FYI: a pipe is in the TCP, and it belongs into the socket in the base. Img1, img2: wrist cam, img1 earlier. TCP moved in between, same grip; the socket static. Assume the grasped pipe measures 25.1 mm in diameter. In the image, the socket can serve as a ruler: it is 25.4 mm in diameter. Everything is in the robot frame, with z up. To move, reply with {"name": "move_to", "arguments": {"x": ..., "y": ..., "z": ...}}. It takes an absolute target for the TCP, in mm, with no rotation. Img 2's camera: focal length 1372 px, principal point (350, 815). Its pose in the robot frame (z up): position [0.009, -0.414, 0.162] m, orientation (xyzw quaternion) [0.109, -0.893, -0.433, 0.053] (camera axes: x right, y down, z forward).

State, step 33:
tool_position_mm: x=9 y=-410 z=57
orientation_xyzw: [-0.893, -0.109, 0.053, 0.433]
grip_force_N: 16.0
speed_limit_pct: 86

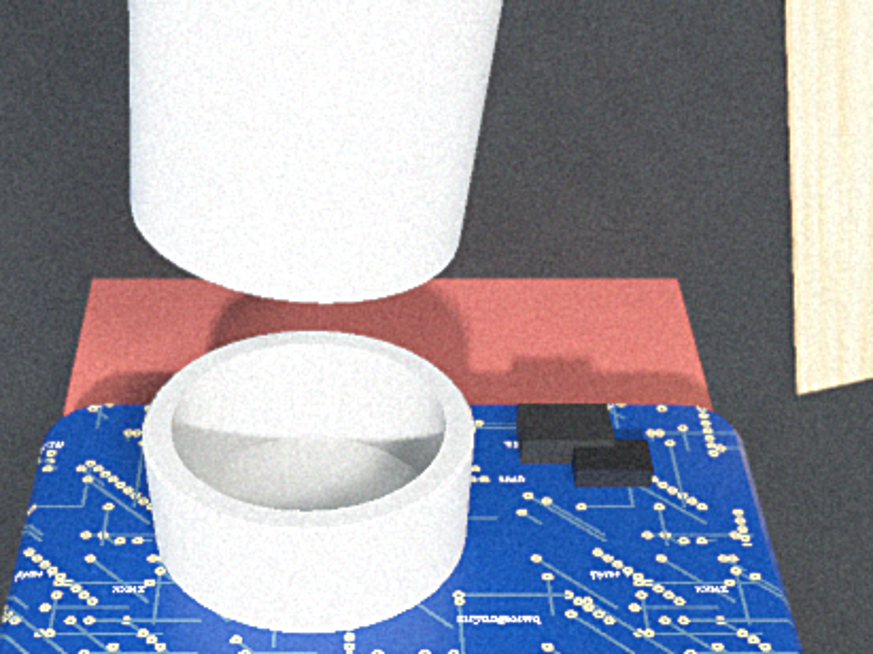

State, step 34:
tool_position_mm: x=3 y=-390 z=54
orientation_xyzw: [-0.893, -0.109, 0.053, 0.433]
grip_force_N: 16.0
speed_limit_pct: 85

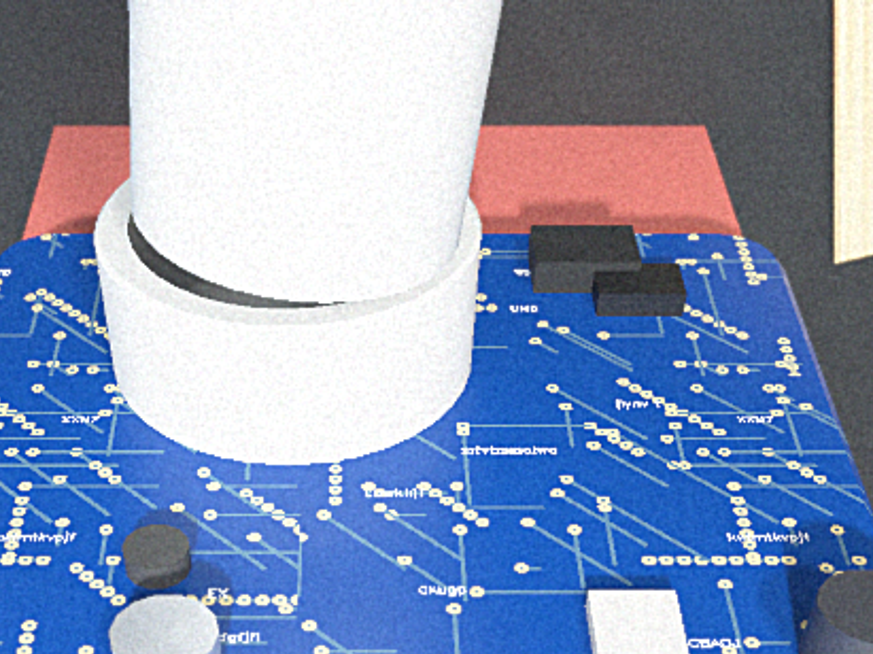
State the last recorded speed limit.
85%
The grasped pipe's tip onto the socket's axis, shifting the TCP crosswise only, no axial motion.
{"name": "move_to", "arguments": {"x": 4, "y": -390, "z": 50}}
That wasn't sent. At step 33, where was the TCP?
x=9 y=-410 z=57
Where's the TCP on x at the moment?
3
